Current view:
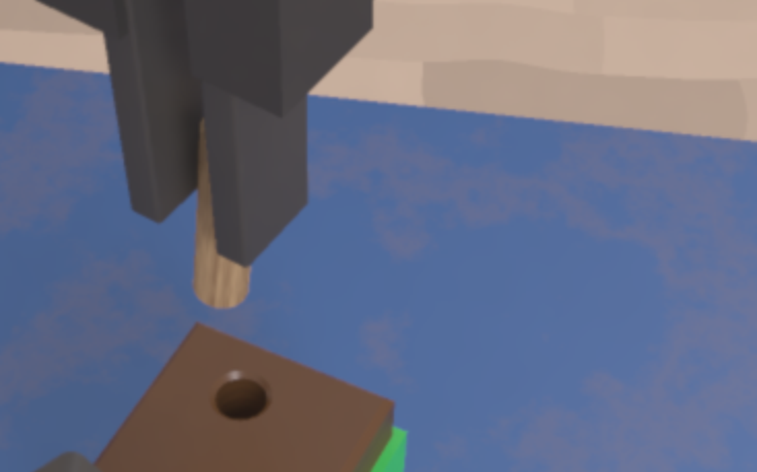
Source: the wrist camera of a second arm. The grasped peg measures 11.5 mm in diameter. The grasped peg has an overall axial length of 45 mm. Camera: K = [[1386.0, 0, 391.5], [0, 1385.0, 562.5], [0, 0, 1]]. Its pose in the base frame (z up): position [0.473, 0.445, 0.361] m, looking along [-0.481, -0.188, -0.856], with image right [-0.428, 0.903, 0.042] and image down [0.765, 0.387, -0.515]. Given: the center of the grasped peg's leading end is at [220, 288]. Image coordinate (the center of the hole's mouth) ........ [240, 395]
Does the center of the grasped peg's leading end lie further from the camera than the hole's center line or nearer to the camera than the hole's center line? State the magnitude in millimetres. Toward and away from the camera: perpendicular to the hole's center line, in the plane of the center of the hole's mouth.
5.1 mm further

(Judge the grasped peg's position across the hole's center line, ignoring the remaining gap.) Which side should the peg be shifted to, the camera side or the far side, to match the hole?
The camera side, 5.1 mm.

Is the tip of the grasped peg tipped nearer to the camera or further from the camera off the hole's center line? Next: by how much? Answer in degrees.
3° further

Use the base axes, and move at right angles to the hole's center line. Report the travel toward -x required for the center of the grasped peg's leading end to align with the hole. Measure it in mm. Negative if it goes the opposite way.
-3.1

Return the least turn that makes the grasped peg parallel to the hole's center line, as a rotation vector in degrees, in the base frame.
[7, 1, 0]

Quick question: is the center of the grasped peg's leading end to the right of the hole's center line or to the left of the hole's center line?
left

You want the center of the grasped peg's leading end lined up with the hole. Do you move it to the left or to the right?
right

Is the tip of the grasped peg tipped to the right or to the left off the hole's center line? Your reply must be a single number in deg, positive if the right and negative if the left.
-6

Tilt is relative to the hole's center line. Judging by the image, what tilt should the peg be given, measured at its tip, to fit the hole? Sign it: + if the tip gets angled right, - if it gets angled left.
6°

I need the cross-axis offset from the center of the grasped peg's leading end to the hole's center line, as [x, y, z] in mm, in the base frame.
[3.1, 4.7, 0.0]

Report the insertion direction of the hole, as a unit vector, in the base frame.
[0.00, 0.00, -1.00]
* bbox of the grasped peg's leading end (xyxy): [196, 269, 245, 307]
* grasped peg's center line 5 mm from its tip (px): [221, 272]
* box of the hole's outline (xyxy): [214, 375, 266, 416]
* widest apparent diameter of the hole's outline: 52 px
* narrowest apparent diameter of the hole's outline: 41 px
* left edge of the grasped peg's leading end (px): [196, 288]
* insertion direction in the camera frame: [-0.04, 0.51, 0.86]
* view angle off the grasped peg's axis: 40°
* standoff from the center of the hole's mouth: 29.9 mm
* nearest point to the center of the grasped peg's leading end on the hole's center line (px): [233, 306]
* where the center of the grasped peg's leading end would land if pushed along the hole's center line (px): [229, 378]
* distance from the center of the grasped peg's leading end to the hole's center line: 5.6 mm
